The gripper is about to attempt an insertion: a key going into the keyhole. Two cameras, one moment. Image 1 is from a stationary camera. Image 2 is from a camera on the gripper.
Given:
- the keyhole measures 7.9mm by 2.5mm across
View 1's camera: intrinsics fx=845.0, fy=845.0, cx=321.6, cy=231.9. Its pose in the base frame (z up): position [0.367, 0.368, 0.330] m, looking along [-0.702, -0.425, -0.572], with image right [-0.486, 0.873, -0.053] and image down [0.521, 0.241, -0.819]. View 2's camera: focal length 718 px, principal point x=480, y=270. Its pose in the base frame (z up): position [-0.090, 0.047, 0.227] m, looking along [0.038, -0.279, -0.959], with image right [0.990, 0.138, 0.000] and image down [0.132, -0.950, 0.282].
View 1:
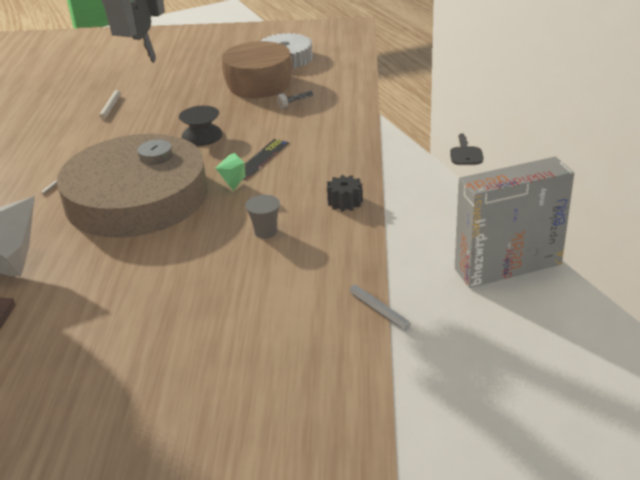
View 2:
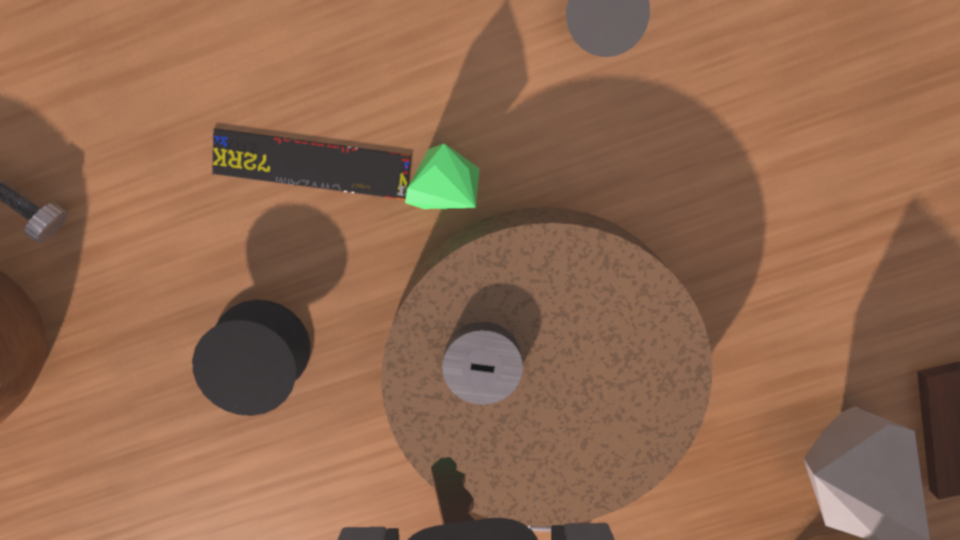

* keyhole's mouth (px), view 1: x=154, y=147
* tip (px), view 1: x=153, y=61
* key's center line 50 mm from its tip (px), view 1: x=132, y=2
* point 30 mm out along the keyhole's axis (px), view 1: x=147, y=113
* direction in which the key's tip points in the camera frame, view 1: [0.16, 0.70, 0.69]
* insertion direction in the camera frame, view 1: [0.05, 0.82, 0.57]
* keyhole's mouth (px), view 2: x=482, y=368
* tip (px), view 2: x=445, y=461
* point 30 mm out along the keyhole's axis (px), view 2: x=482, y=410
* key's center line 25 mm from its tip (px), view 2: x=463, y=530
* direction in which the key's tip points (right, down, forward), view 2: [-0.19, -0.31, 0.93]
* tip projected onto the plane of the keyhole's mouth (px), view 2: x=455, y=346
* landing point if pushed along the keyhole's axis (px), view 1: x=168, y=143

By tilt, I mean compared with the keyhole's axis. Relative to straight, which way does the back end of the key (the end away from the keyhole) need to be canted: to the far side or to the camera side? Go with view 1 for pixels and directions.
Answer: Far side

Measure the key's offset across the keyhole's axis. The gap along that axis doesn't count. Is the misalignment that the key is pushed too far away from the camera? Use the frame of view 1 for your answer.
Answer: Yes

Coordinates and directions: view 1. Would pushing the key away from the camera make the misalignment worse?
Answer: Yes

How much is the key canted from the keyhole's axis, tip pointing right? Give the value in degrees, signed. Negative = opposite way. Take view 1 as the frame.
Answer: +8

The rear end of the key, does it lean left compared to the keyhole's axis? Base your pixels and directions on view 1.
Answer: yes

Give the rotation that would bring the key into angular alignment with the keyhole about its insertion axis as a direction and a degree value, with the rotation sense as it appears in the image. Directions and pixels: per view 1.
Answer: clockwise 9 deg
